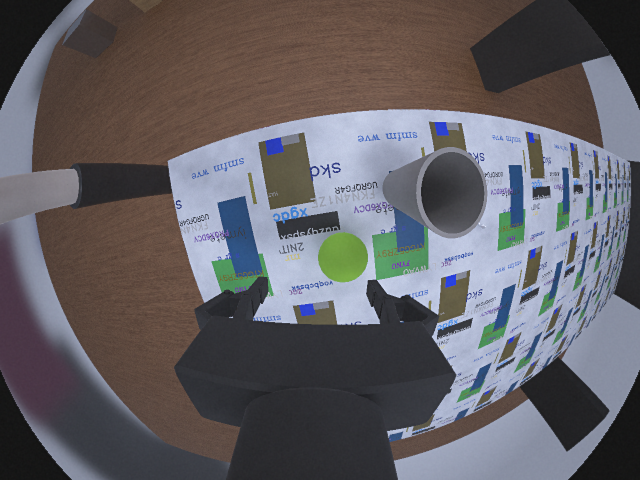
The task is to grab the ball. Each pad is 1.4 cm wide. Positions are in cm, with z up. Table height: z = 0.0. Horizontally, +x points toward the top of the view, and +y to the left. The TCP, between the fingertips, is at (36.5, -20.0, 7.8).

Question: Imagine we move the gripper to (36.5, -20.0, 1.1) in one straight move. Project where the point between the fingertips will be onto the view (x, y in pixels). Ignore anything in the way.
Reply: (318, 259)

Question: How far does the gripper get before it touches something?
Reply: About 3.1 cm
